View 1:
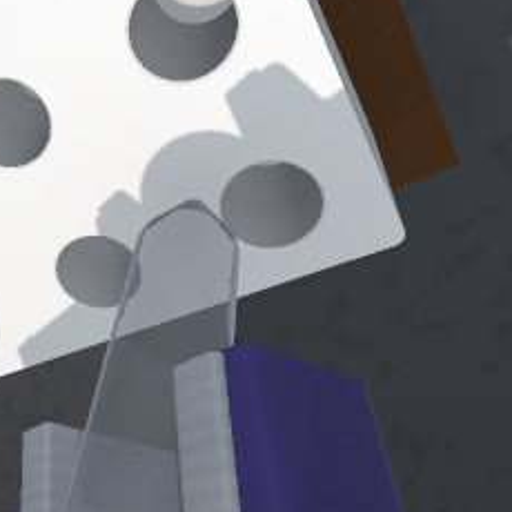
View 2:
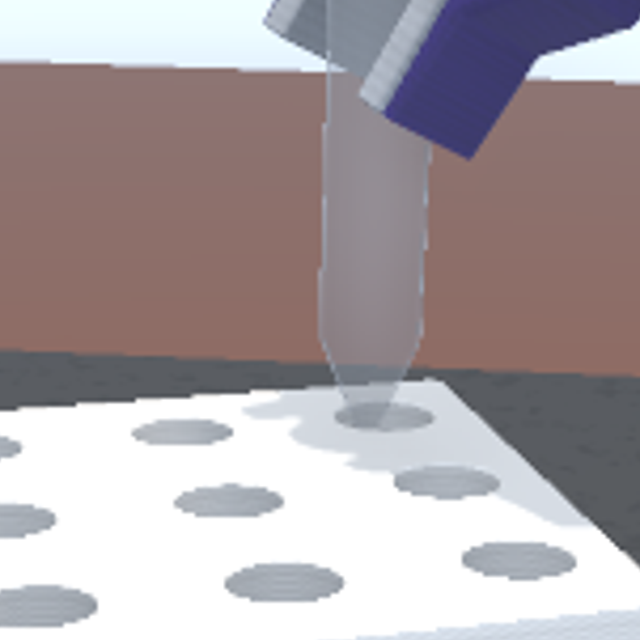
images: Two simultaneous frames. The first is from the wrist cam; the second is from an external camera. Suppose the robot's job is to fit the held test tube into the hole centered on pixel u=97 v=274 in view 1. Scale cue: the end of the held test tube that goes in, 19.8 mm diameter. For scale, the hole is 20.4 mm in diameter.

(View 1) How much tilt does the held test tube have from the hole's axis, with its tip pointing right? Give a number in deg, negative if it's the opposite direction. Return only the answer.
0.4
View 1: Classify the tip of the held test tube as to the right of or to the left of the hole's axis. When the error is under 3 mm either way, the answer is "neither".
Right
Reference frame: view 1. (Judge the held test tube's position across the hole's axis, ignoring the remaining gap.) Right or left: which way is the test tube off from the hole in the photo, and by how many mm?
Right, 17.4 mm
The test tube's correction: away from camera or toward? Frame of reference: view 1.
Away from the camera.
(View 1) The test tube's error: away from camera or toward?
Toward the camera.
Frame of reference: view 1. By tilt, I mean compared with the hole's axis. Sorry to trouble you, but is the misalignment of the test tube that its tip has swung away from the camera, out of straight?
No
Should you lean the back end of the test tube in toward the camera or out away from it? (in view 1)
toward
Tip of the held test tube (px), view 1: (193, 208)
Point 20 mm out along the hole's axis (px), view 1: (81, 323)
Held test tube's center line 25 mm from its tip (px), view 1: (182, 274)
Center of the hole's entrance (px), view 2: (446, 480)
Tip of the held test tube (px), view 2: (366, 424)
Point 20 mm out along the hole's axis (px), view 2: (448, 378)
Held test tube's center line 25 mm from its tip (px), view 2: (371, 301)
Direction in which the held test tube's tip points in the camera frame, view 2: [-0.05, 0.90, 0.43]
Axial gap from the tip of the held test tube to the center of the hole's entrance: 2.8 mm
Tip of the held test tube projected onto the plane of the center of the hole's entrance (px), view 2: (366, 437)
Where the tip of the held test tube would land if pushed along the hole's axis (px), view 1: (194, 202)
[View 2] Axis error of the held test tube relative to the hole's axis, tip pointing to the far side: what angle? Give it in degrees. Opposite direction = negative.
1.2
